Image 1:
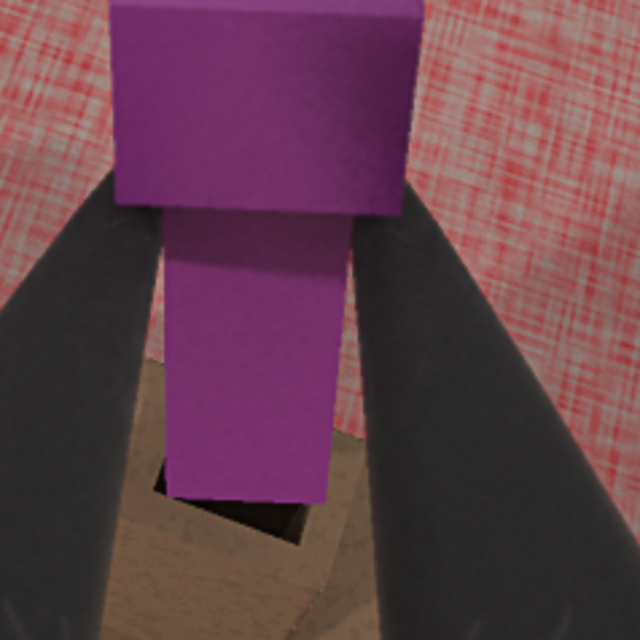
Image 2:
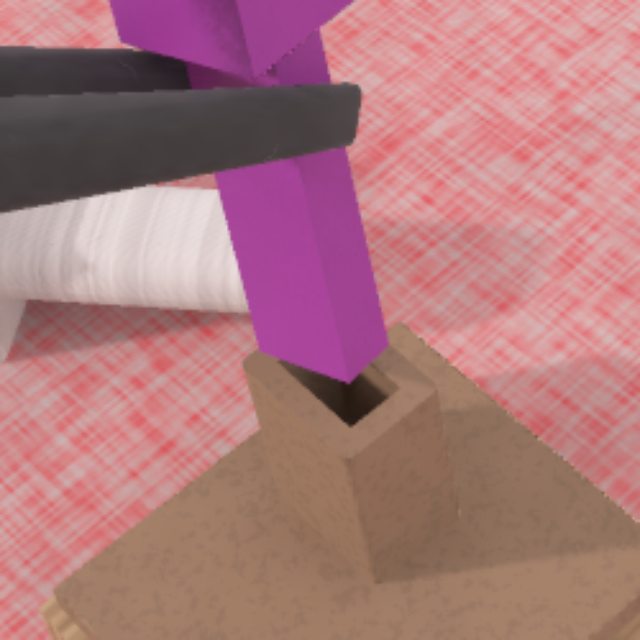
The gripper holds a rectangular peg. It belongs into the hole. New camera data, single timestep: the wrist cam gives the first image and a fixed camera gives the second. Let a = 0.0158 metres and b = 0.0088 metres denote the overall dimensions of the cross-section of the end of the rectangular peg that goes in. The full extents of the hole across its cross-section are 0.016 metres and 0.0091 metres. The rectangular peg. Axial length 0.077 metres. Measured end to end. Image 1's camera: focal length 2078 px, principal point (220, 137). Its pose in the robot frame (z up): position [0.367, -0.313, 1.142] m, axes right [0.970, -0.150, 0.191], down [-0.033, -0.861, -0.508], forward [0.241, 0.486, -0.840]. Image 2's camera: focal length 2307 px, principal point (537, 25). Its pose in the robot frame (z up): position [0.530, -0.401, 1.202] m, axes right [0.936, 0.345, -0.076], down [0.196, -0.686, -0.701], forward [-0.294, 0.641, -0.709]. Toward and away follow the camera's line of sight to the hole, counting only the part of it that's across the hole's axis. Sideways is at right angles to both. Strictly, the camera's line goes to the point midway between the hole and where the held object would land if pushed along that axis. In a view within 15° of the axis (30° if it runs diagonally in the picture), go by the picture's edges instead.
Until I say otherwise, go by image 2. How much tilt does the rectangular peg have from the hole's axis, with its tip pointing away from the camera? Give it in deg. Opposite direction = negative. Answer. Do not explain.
-14.6

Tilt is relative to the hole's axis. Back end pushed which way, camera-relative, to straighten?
Toward the camera.

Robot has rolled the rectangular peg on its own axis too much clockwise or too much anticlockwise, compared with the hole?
anticlockwise

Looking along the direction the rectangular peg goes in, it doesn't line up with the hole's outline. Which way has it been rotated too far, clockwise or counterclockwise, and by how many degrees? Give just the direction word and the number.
counterclockwise 14.0

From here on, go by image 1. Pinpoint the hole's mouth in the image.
(238, 479)

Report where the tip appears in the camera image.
(247, 467)

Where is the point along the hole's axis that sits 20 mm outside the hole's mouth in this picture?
(280, 402)

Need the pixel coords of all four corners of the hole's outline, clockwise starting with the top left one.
(179, 414), (322, 469), (299, 546), (152, 490)

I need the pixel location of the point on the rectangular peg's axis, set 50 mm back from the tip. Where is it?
(261, 137)

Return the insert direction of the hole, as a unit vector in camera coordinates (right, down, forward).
[-0.19, 0.51, 0.84]

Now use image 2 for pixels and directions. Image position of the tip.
(325, 352)

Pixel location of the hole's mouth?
(338, 375)

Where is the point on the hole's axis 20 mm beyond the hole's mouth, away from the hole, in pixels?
(317, 285)

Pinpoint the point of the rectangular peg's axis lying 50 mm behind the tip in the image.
(251, 43)

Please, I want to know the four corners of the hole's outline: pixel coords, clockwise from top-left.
(277, 361), (326, 323), (400, 388), (350, 428)

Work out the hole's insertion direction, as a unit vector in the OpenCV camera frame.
[0.08, 0.70, 0.71]

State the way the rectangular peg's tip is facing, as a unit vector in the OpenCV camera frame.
[0.14, 0.85, 0.51]

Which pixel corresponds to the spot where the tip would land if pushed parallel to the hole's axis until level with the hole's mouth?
(331, 380)

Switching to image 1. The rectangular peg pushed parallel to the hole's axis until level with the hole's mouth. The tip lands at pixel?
(235, 490)

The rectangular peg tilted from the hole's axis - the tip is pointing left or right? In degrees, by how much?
Right, 13.8 deg

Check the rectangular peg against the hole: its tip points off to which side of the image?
Right
